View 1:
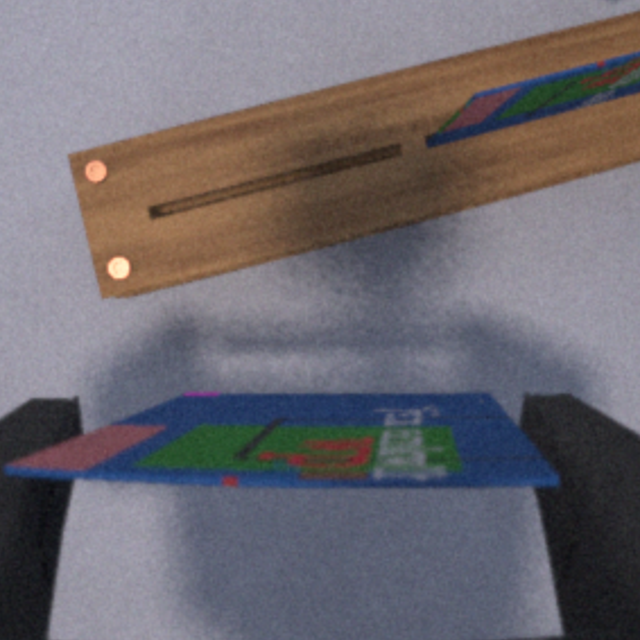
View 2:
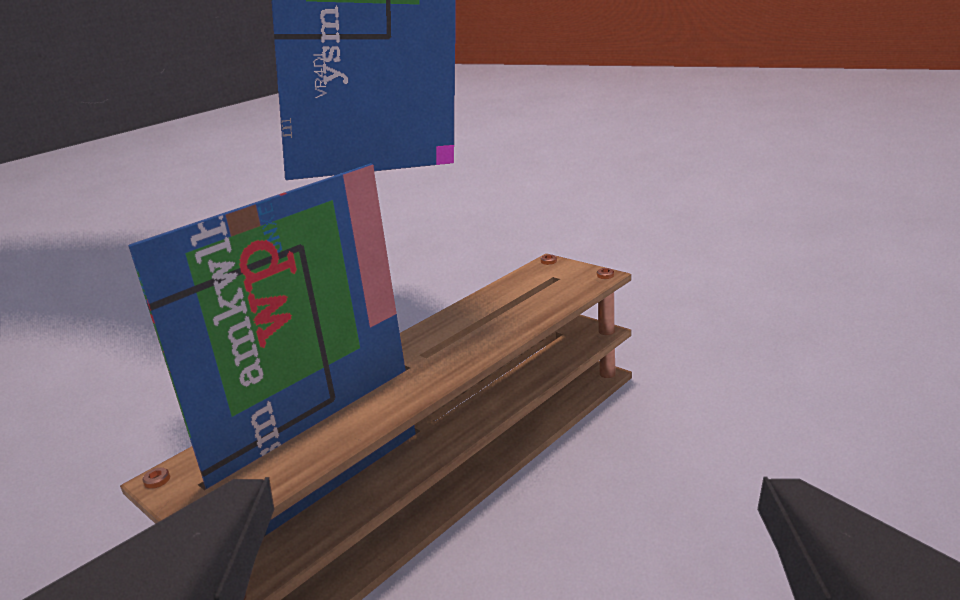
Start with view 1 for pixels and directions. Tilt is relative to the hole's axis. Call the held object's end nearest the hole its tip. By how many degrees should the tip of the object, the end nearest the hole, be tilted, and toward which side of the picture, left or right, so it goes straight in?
7.7° to the left

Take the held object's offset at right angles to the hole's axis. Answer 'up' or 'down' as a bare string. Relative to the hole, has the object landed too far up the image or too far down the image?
down

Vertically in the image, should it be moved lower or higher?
Higher

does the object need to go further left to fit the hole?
yes

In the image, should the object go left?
Yes

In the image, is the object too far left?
No

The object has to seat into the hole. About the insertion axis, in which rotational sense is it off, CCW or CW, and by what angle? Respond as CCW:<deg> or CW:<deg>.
CW:14.3

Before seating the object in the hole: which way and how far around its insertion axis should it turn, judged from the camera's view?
counterclockwise 14.3°
